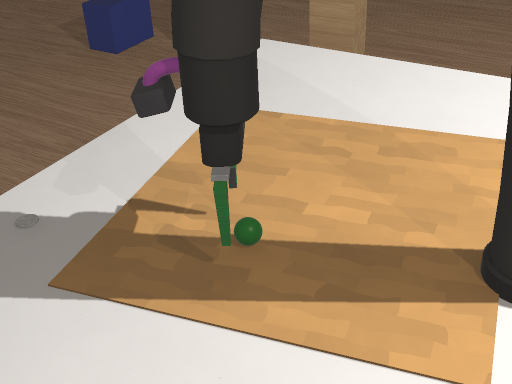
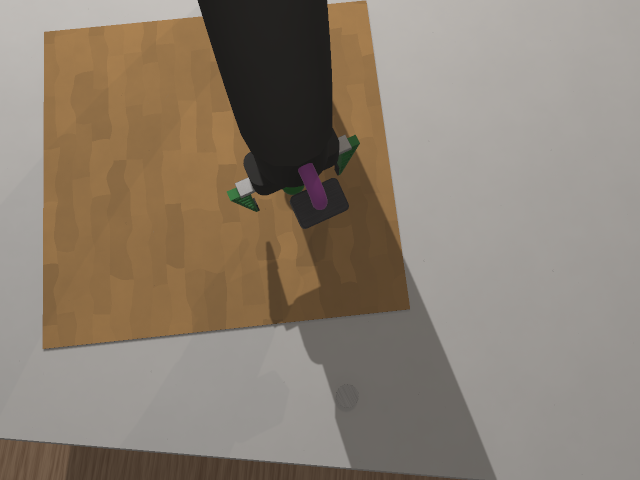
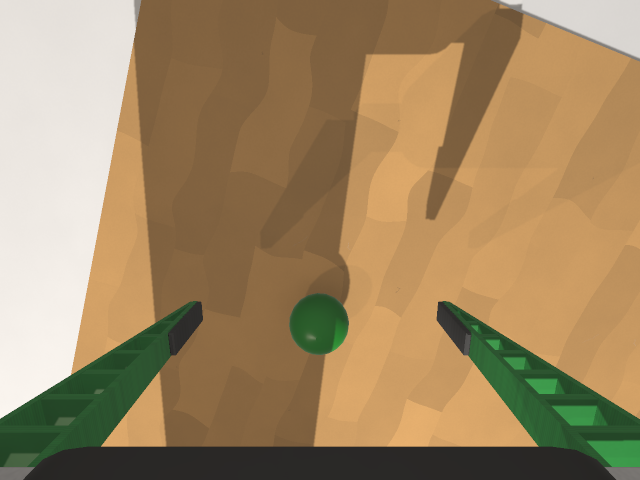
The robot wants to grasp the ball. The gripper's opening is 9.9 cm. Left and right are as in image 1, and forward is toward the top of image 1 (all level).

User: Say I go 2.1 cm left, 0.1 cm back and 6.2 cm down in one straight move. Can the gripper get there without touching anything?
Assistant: No.
